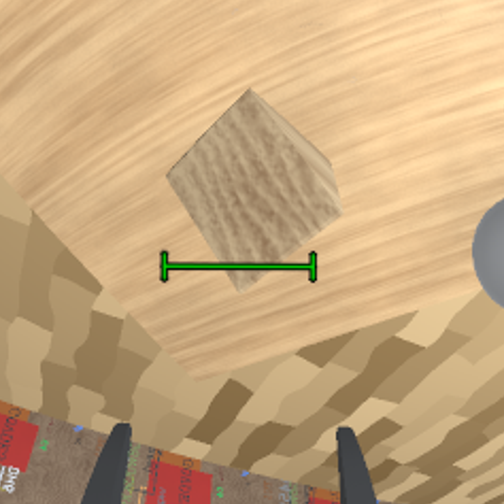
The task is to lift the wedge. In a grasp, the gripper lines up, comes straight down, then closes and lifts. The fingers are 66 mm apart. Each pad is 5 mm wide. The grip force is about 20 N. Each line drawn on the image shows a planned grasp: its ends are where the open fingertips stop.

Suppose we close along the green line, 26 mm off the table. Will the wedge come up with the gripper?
No.
